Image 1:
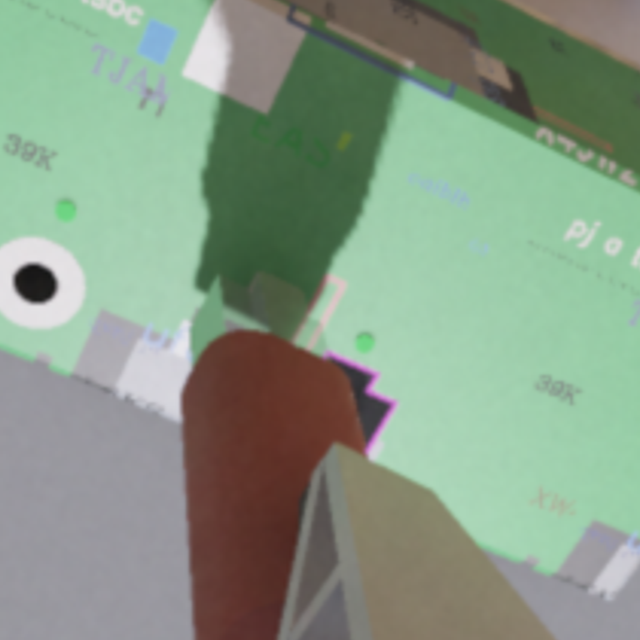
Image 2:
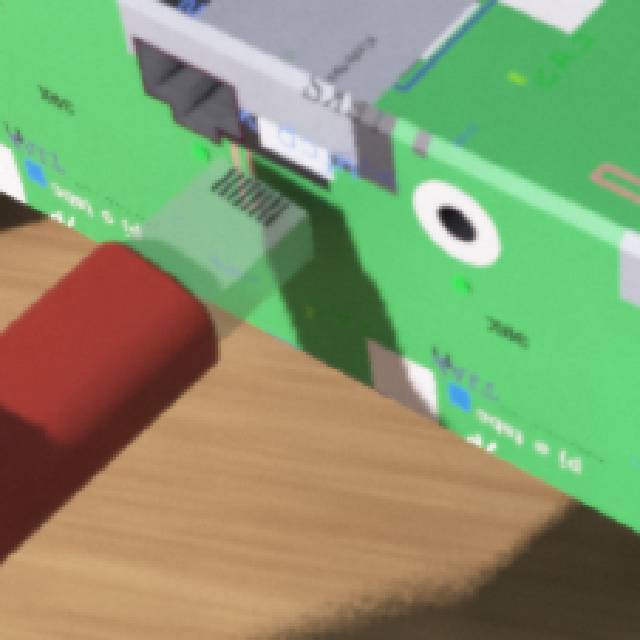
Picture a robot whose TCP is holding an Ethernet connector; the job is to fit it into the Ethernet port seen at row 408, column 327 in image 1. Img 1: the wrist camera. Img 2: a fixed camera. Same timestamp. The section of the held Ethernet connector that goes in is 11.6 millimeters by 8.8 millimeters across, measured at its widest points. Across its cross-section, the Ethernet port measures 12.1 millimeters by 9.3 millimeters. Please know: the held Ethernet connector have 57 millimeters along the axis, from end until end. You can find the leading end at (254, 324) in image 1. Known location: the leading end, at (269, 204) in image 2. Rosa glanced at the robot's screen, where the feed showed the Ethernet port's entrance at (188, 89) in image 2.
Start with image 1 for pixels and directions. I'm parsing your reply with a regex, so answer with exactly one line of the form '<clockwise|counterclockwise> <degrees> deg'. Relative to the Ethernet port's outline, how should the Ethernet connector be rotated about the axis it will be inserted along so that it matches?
counterclockwise 3 deg
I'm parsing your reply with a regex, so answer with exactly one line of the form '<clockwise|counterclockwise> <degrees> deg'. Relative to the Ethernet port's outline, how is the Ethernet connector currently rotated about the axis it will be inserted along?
clockwise 3 deg
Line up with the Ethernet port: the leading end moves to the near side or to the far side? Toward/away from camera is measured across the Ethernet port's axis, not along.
Far side
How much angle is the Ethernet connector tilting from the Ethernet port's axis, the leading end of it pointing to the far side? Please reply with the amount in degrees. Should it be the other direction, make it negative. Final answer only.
0
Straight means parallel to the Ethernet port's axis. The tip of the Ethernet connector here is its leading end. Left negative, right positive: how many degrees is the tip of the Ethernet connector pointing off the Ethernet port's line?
-5°
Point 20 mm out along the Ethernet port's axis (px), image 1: (330, 512)
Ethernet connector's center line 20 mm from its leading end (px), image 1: (270, 424)
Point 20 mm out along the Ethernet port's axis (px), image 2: (55, 214)
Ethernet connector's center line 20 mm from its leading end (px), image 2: (128, 332)
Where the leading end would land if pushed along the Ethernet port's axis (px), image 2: (289, 184)
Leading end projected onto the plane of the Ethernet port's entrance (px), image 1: (255, 310)
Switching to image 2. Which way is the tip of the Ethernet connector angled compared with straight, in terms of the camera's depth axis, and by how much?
Toward the camera, 5°
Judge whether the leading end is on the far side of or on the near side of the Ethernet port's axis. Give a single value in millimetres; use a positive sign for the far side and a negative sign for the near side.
-1.2
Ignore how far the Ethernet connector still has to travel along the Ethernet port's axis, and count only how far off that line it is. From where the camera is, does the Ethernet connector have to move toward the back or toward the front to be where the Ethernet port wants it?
back
